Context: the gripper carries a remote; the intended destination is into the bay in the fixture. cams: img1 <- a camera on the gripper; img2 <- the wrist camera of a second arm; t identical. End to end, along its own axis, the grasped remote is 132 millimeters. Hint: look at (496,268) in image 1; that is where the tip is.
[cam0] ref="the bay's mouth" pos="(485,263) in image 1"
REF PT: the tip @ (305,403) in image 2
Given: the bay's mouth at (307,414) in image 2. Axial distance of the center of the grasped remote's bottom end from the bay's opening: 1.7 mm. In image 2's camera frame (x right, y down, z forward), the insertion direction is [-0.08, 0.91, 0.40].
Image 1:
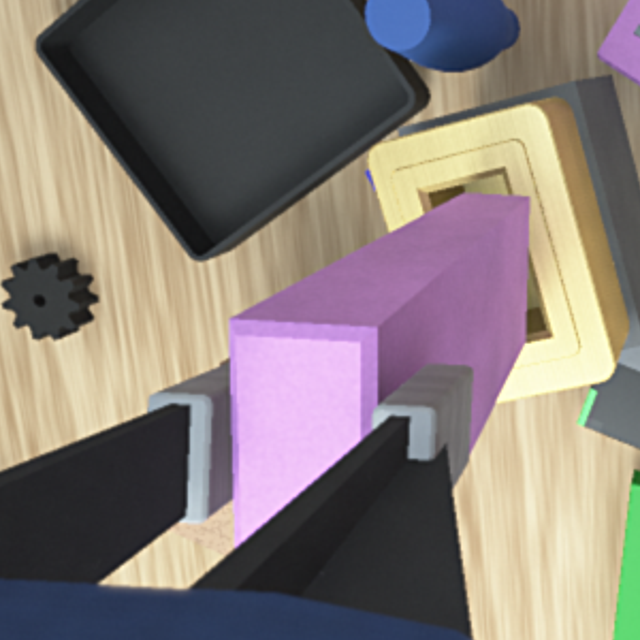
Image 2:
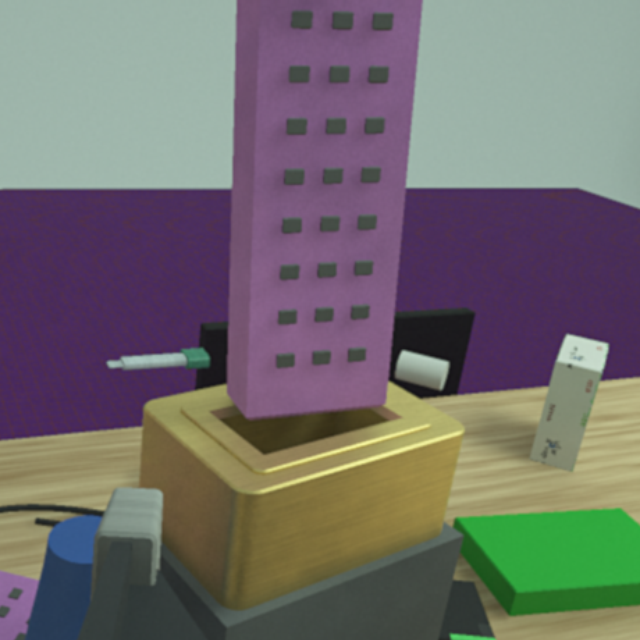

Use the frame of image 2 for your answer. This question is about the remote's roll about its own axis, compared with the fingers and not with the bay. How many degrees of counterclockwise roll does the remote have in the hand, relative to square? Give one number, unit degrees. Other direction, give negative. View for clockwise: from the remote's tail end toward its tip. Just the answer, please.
0

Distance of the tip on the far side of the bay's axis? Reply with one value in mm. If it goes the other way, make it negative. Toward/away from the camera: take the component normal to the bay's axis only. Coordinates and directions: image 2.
3.3

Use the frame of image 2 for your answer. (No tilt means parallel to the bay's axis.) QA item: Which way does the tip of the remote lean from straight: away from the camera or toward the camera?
The tip leans 3° toward the camera.

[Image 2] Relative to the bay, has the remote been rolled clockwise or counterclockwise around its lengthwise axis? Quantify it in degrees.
17° clockwise

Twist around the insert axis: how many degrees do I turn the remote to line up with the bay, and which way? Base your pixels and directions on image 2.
17°, counterclockwise

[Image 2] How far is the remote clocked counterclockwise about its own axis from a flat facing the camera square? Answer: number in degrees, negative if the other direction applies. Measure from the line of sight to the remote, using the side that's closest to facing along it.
23

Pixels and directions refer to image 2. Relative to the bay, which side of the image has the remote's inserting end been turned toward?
Right

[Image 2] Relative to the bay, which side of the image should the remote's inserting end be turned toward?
Left
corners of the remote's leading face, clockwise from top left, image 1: (470,197), (525,200), (520,337), (468,334)
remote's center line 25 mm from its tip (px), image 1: (477,289)
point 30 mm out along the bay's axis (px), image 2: (321,315)
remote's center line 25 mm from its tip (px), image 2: (310,319)
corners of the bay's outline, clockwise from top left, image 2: (218,413), (341,384), (393,416), (265,449)
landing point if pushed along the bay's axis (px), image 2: (304,408)
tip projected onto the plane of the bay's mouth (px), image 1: (497,266)
